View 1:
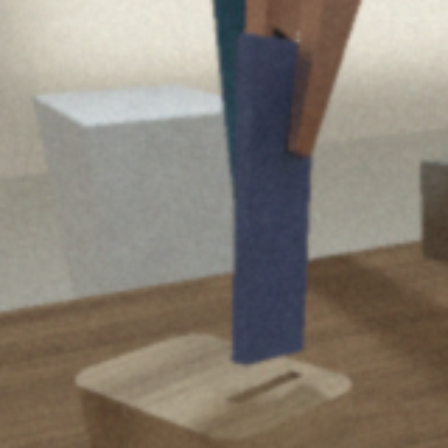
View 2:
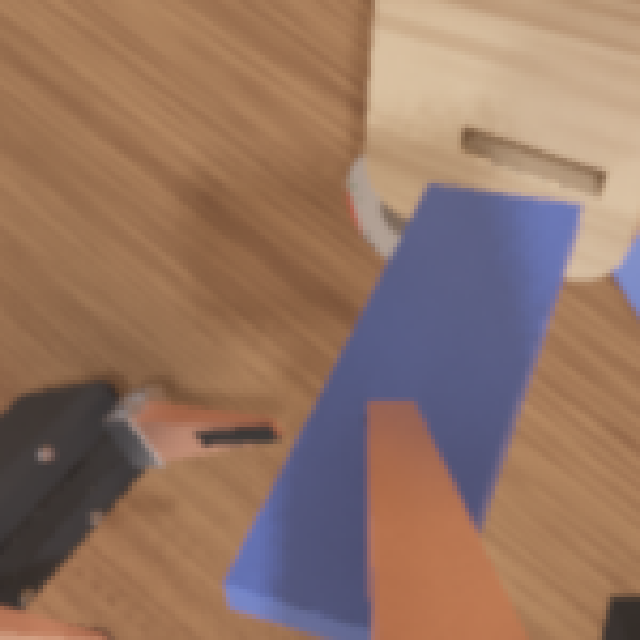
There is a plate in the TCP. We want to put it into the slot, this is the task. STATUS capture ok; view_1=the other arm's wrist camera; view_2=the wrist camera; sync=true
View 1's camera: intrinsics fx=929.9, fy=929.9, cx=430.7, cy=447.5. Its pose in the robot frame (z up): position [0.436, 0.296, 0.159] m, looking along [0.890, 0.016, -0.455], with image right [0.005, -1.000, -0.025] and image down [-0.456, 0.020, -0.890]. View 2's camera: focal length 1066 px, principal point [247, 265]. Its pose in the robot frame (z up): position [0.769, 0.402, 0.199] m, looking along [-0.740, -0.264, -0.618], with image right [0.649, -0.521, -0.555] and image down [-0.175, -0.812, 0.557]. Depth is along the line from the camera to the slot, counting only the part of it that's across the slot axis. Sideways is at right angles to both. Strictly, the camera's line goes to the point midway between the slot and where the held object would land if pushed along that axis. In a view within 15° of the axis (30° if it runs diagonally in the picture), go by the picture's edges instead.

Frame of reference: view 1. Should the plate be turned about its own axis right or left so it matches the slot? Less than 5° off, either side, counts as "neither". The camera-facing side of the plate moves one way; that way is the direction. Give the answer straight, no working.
left

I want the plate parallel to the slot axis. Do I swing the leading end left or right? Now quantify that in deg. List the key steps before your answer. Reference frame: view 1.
Leading end at [268, 356]
50 mm back along its center line: [274, 165]
If it were straight, that would be at [247, 167]
The difference has a component of 27.7 px right
At about 4.04 px/mm, that's 27.7 / 4.04 = 6.9 mm
Its tail end leans asin(6.9 / 50) = 8° that way, so its leading end points left
Answer: right, 8°

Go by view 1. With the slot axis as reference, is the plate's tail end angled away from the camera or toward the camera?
away

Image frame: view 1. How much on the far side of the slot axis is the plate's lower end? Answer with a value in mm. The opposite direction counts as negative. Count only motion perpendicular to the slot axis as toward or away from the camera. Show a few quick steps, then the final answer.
View 1: leading end at [268, 356], slot at [266, 386]
View 2: leading end at [503, 204], slot at [529, 161]
Let g be the gap along the axis, d the offset away from view 1's camera, and s the offset to the right in view 1
s ≈ 1.6 mm
In view 1 it looks 8.0 mm out along the axis: 0.92 g + 0.39 d = 8.0
In view 2 it looks 7.8 mm out along the axis: 0.61 g - 0.75 d + 0.25 s = 7.8
Solving: g = 9.6 mm, d = -2.1 mm
Answer: -2.1
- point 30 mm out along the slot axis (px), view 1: [254, 281]
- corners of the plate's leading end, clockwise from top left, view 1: [231, 362], [289, 347], [303, 351], [245, 366]
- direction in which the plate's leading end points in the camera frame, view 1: [-0.09, 0.94, 0.34]
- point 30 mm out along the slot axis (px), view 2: [448, 264]
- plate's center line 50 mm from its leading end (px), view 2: [407, 432]
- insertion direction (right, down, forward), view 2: [0.55, -0.56, 0.62]
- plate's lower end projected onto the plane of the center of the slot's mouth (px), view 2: [526, 174]
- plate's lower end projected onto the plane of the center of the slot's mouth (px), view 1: [272, 388]
